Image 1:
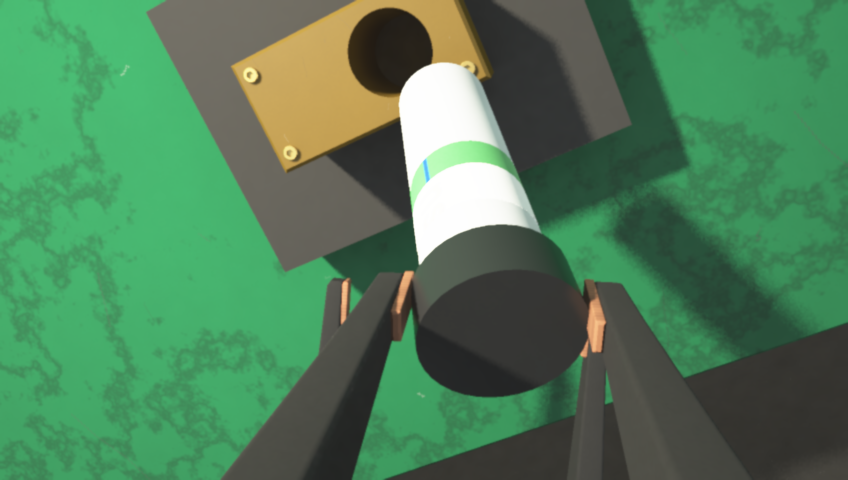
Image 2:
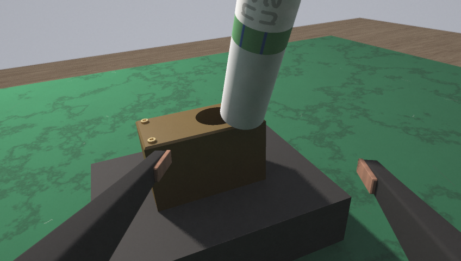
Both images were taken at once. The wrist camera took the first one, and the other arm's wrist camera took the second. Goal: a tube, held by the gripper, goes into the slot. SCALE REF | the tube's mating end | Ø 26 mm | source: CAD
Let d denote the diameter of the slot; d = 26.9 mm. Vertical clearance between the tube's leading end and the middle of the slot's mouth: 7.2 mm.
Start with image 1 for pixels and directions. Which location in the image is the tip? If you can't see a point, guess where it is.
[442, 103]

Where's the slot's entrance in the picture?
[389, 53]

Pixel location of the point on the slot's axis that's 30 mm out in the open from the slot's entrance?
[370, 54]

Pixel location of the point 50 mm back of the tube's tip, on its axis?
[464, 189]

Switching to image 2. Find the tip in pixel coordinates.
[242, 114]

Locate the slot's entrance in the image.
[216, 115]

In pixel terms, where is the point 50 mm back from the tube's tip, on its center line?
[259, 38]

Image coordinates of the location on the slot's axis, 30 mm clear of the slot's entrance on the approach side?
[212, 70]

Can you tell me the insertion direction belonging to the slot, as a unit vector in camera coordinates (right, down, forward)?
[0.06, 0.87, 0.49]

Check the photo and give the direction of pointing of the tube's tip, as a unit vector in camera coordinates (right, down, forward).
[-0.12, 0.65, 0.75]

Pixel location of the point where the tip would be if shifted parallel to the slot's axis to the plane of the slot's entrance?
[242, 125]

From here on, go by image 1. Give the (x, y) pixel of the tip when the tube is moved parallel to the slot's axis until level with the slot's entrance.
[444, 101]

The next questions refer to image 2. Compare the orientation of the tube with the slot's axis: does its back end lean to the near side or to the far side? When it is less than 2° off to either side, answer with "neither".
near side

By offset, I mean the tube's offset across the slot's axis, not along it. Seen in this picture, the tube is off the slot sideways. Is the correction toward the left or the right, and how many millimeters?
Toward the left, 16 mm

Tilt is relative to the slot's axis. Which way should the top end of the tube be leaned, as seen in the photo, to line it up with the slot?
Left

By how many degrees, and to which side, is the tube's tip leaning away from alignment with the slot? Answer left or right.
10 degrees, left

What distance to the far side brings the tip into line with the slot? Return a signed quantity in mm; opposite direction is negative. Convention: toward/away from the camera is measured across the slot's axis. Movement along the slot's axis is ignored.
16

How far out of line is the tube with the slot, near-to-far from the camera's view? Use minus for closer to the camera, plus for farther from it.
-16 mm

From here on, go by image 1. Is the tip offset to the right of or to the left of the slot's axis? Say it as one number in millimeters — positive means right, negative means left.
17
